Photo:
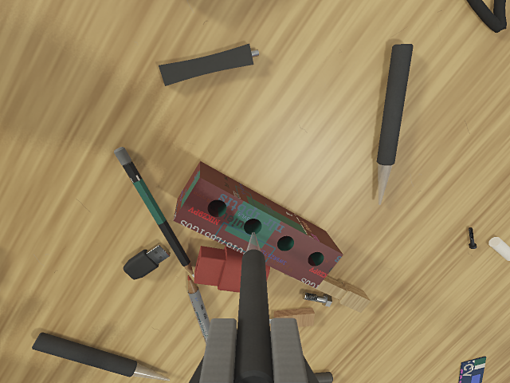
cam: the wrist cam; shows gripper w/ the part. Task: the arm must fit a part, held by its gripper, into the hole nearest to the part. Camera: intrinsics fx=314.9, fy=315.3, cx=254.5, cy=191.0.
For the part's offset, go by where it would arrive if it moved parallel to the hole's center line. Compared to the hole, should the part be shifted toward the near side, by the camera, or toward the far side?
Toward the near side, 4 mm.
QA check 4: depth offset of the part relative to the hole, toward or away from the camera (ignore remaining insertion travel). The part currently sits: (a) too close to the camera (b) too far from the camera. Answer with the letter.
b
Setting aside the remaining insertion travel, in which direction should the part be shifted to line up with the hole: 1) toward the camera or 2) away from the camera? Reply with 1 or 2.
1
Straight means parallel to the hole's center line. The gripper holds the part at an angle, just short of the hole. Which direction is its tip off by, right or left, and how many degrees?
Right, 7 degrees
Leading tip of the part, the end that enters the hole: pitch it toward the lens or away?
Toward the lens
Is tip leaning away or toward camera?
away
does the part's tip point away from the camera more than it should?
yes
